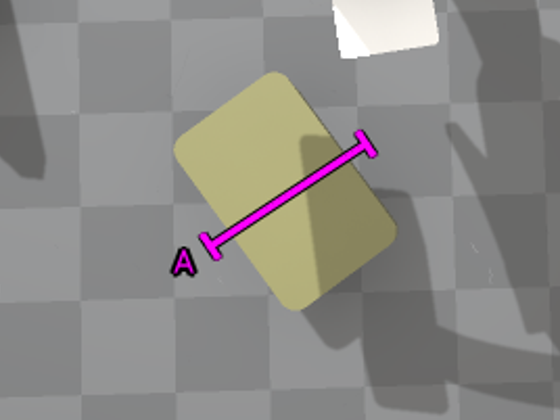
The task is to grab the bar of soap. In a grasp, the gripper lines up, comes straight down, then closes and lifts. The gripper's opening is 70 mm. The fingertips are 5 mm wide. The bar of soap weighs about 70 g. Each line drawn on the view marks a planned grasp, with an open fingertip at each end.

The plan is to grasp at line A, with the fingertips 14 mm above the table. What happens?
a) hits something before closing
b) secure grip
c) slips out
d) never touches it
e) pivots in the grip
b
